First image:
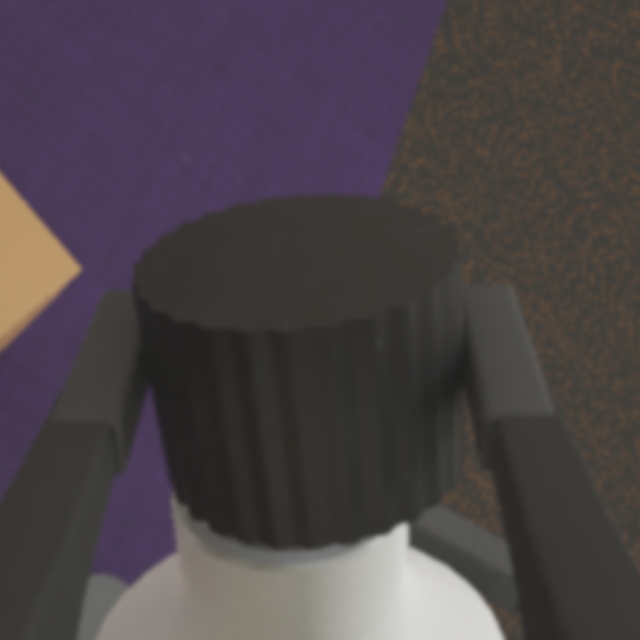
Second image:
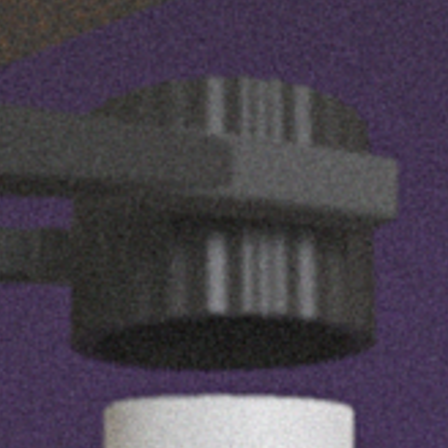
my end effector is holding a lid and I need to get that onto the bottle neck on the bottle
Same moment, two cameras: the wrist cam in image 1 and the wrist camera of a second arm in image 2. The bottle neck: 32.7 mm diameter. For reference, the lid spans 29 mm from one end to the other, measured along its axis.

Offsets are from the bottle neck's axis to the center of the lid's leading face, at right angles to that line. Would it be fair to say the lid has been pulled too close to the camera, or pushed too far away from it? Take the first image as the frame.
pulled
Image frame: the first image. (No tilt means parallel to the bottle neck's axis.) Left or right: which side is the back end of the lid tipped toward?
Left
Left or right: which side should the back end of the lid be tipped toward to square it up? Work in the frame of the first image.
Right
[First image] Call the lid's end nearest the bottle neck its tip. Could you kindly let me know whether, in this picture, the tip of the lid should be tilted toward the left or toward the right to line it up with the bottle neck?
The tip should be tilted toward the left.
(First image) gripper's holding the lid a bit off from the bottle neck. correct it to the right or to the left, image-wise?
to the left
